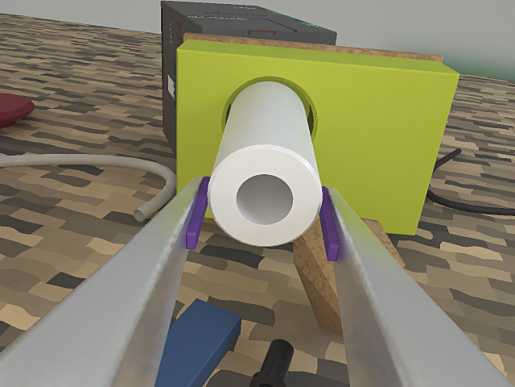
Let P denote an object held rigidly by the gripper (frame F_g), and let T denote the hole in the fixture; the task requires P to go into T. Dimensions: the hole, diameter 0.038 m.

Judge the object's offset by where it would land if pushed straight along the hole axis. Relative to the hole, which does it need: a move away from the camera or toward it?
away
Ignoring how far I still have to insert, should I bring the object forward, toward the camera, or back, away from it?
I should bring it back.
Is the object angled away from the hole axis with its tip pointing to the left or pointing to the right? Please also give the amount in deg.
0°
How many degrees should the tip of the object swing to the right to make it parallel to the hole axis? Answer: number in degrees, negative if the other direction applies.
0
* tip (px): (267,119)
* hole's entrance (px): (269,124)
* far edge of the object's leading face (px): (266,155)
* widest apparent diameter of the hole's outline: 89 px
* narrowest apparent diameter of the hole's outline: 85 px
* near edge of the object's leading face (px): (268,81)
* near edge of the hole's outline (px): (270,80)
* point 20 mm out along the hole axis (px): (269,141)
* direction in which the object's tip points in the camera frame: [0.03, -0.45, 0.89]
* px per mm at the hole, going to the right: 2.3
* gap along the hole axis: 0 mm
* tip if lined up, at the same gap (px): (269,124)
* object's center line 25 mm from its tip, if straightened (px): (266,140)
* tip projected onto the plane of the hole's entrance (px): (267,119)
